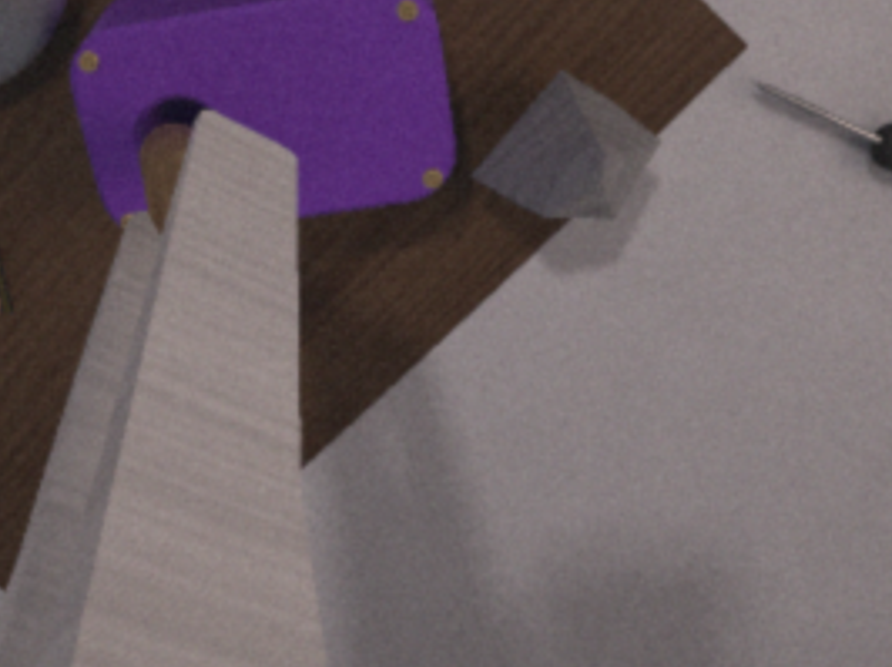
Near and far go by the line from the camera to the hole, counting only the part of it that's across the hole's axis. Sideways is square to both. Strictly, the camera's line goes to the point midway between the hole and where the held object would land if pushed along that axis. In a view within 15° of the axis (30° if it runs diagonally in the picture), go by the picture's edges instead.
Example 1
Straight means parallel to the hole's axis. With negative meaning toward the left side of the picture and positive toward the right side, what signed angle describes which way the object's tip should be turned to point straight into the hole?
+4°
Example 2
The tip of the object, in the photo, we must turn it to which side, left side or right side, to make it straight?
right
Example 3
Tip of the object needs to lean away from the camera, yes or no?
No
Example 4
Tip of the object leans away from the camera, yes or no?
Yes
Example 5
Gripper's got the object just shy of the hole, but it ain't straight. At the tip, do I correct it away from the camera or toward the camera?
Toward
